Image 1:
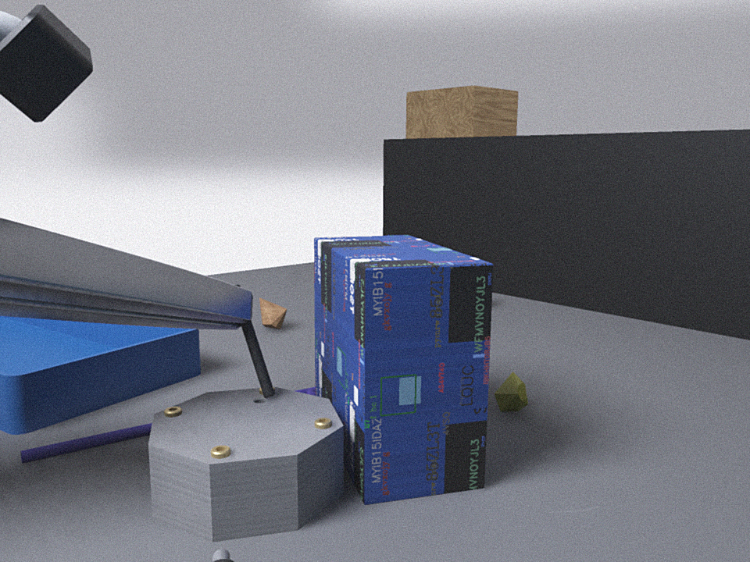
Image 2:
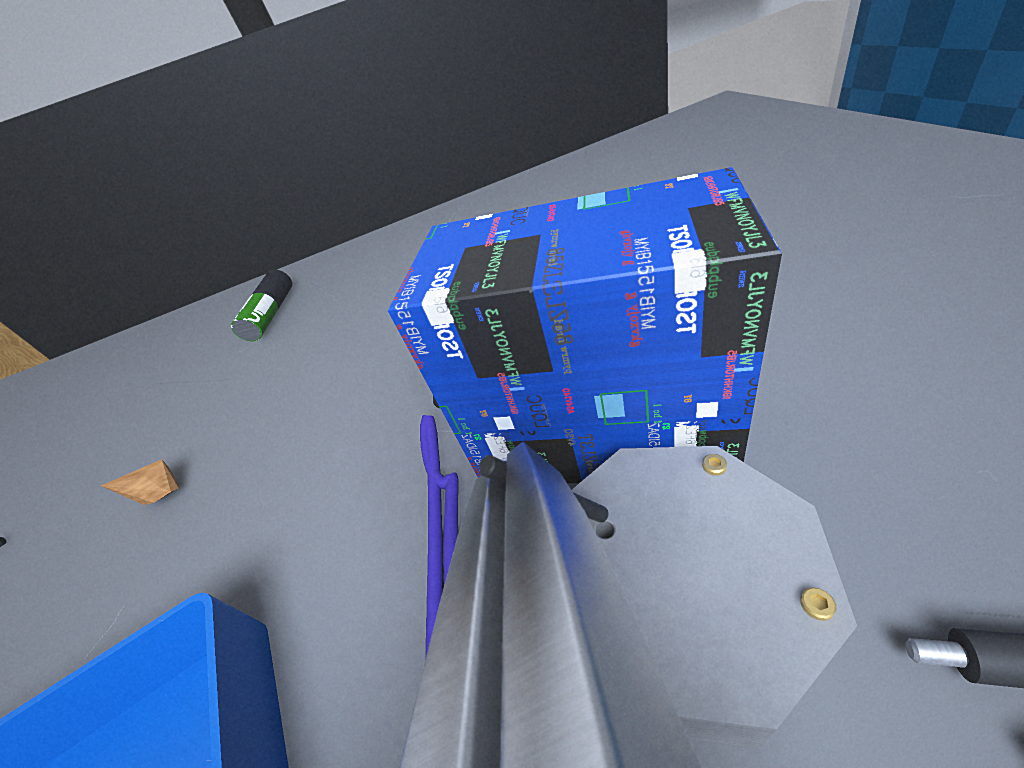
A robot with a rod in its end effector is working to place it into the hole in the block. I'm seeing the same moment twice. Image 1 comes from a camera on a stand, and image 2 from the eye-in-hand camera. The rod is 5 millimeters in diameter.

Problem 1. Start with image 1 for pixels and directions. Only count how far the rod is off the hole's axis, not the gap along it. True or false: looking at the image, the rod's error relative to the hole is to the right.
True
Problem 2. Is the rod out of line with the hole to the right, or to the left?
right
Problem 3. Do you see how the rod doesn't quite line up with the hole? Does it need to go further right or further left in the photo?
It needs to go further left.
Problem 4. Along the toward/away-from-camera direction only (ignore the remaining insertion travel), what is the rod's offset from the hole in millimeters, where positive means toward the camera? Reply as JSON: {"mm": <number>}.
{"mm": -1}
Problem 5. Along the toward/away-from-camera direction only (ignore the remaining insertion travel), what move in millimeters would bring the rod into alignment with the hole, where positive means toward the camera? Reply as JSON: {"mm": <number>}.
{"mm": 1}
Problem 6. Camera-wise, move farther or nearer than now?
Nearer
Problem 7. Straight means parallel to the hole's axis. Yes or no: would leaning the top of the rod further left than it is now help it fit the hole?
no
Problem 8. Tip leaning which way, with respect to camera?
Toward the camera.
